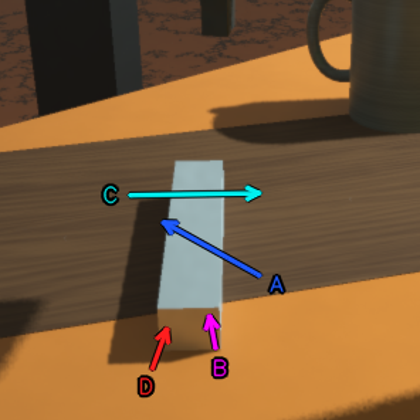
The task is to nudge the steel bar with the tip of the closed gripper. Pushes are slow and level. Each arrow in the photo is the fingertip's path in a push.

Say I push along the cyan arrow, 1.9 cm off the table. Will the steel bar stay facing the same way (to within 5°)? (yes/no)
no
